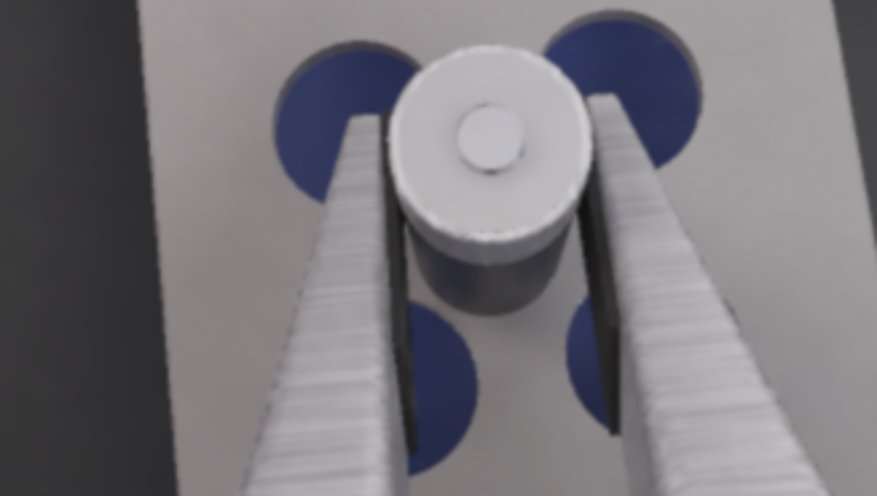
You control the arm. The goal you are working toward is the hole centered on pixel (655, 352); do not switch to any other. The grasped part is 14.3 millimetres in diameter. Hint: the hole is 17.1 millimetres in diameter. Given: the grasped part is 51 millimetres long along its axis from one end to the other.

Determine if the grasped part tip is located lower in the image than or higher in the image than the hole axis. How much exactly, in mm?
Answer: higher, 10.5 mm

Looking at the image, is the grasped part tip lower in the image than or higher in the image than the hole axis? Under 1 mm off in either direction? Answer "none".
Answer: higher

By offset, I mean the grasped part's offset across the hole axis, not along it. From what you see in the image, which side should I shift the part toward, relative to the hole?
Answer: The right

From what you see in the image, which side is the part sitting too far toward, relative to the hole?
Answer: The left
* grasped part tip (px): [488, 242]
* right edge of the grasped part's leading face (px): [562, 242]
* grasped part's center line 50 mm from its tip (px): [490, 141]
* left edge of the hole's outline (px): [565, 352]
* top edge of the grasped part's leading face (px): [488, 169]
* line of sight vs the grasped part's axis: 8°
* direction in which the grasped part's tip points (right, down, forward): [-0.01, 0.25, 0.97]
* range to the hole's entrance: 17.8 cm

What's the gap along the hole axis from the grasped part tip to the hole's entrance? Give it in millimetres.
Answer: Can't tell exactly from nearly end-on: roughly 0 to 10 mm. A look from the side would help.
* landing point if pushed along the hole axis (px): [488, 242]
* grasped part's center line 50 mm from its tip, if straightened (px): [490, 141]
